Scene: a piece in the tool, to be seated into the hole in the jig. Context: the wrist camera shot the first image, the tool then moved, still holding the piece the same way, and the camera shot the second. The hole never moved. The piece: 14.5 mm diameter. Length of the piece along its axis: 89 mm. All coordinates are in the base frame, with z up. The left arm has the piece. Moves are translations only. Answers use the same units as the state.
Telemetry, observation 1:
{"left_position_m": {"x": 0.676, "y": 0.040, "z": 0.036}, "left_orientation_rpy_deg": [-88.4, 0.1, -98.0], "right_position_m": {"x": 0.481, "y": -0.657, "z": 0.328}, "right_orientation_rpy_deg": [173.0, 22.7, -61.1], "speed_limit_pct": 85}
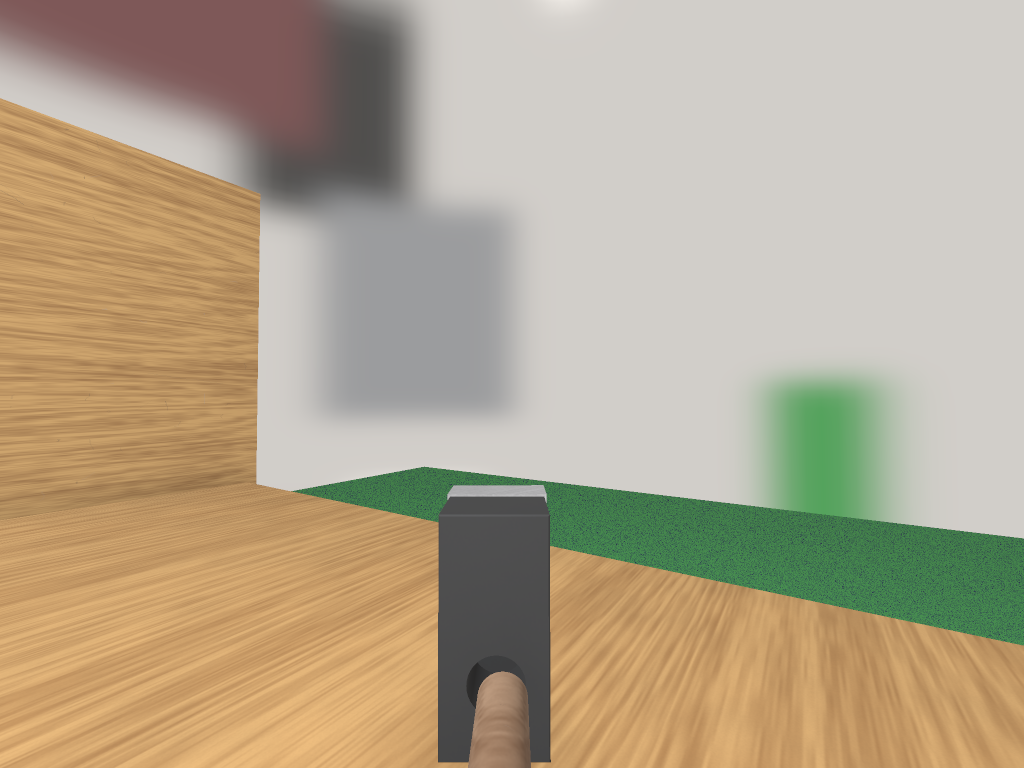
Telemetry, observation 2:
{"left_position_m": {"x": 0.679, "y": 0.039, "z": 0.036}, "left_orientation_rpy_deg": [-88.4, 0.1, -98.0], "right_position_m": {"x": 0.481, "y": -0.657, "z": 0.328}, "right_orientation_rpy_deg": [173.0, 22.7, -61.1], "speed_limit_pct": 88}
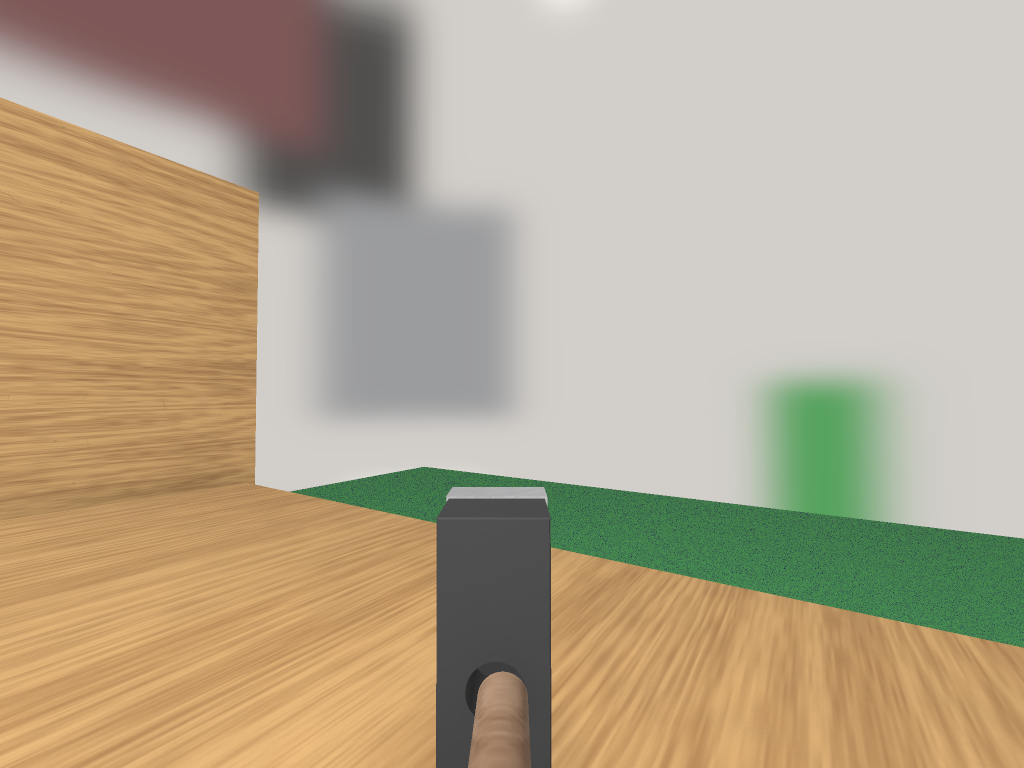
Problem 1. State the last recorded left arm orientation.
[-88.4, 0.1, -98.0]
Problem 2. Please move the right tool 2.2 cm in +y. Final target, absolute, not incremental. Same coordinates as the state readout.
{"x": 0.481, "y": -0.635, "z": 0.328}
